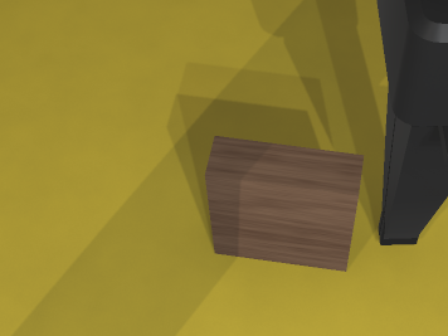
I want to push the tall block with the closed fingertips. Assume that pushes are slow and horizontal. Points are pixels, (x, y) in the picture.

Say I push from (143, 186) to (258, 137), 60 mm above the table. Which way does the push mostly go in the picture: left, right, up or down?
right

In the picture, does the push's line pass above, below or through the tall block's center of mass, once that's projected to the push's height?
Above it

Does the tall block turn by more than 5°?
Yes.
